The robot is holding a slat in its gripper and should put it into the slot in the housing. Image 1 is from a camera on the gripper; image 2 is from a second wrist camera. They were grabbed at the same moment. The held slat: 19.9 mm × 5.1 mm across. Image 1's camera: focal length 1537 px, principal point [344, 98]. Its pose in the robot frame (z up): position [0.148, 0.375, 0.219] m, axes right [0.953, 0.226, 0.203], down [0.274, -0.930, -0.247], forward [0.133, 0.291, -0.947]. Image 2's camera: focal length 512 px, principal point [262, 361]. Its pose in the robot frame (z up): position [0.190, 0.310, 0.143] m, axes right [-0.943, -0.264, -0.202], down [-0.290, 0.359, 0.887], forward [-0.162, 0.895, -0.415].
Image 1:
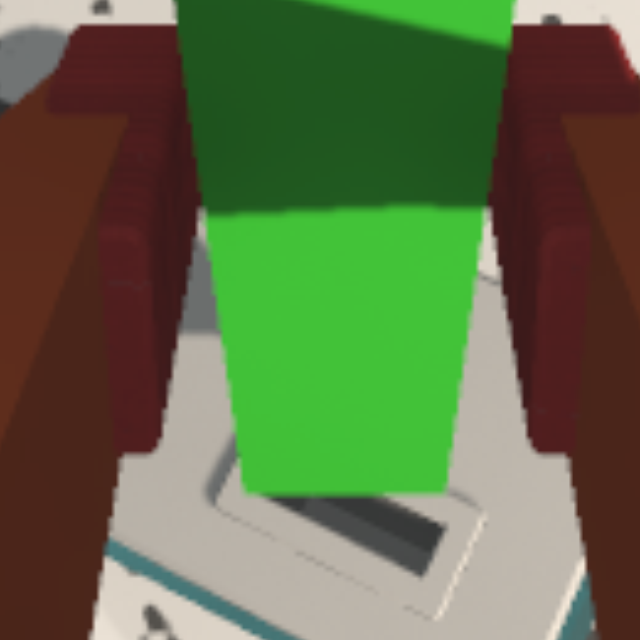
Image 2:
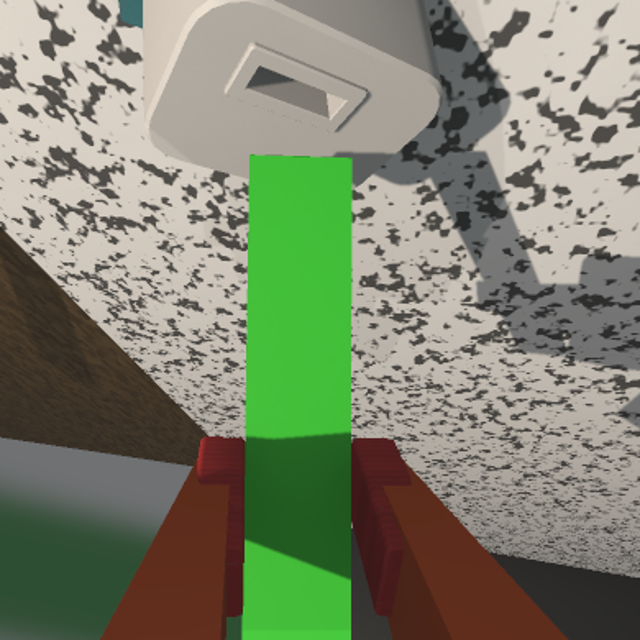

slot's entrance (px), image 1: [348, 507]
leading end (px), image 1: [344, 471]
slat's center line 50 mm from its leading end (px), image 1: [344, 208]
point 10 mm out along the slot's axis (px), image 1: [340, 494]
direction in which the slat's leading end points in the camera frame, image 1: [0.00, 0.58, 0.81]
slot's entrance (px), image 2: [297, 95]
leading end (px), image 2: [299, 161]
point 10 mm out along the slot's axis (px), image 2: [301, 136]
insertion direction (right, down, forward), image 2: [-0.07, -0.96, 0.28]
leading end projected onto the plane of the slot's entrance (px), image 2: [292, 100]
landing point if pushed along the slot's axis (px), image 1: [355, 493]
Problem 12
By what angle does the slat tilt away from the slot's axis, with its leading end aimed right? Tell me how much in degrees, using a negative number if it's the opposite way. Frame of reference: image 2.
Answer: 7
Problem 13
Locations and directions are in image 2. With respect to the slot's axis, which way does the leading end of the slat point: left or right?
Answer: right
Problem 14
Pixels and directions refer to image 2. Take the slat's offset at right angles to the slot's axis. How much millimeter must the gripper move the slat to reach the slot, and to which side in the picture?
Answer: 1 mm to the right
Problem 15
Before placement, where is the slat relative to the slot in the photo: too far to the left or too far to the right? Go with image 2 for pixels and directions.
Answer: It's too far to the left.
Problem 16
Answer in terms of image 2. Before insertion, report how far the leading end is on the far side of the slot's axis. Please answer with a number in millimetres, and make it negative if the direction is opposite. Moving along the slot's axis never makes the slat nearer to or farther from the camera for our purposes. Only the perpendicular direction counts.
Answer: 1
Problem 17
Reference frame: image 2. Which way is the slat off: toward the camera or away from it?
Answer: Away from the camera, 1 mm.
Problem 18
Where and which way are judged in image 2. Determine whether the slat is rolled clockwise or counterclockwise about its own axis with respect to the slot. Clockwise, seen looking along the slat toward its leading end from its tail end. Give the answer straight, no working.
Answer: counterclockwise
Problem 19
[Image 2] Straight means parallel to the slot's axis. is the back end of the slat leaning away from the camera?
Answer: yes
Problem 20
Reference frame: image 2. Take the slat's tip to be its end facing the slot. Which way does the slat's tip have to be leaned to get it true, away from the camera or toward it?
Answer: Away
